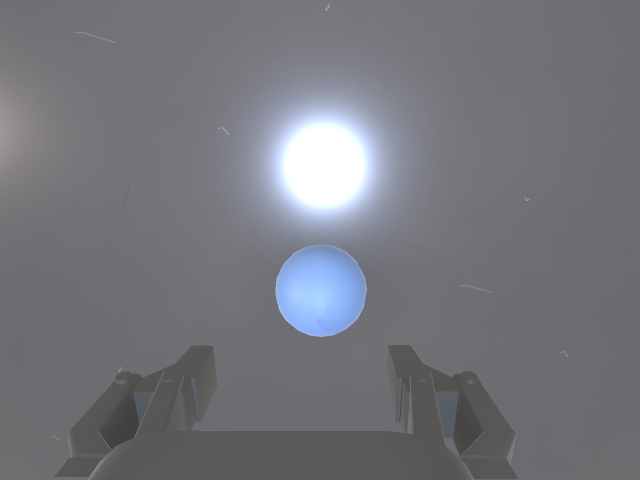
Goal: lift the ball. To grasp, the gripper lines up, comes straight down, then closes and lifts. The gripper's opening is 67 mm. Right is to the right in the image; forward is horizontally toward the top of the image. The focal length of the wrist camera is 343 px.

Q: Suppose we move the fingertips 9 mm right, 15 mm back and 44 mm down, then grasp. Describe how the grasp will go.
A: It slips out as the fingers close.
